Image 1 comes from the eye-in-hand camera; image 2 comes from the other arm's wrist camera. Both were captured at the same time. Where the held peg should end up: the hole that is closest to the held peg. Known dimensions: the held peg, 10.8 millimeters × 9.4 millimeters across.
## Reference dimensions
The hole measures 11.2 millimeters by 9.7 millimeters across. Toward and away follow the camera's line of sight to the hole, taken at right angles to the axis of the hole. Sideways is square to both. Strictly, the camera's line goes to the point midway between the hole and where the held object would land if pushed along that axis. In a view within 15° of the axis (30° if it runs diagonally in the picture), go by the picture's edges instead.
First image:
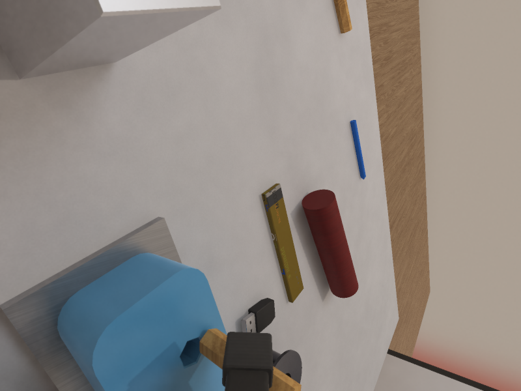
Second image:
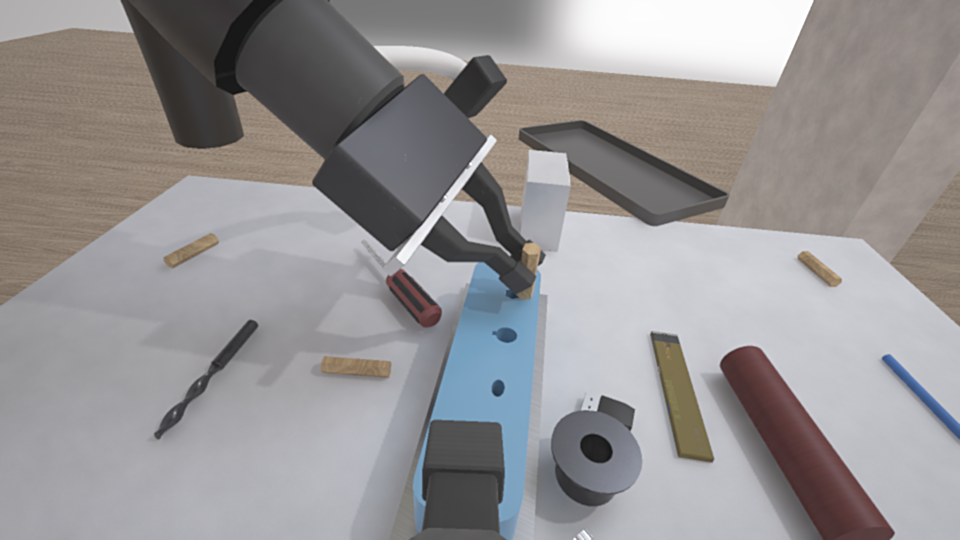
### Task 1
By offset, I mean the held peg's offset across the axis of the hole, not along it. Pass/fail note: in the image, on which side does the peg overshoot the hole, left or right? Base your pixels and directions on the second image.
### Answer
Right

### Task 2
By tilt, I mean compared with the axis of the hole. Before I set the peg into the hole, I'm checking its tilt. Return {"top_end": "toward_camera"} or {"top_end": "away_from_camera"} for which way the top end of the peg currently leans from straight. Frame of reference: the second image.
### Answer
{"top_end": "toward_camera"}

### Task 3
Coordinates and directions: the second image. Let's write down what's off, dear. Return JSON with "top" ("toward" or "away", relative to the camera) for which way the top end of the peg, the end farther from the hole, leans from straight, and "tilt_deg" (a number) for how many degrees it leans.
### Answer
{"top": "toward", "tilt_deg": 10.0}

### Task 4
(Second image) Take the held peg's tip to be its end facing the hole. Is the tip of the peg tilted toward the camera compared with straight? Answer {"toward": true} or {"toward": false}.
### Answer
{"toward": false}

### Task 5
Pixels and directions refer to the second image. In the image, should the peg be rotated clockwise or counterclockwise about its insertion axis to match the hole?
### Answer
counterclockwise
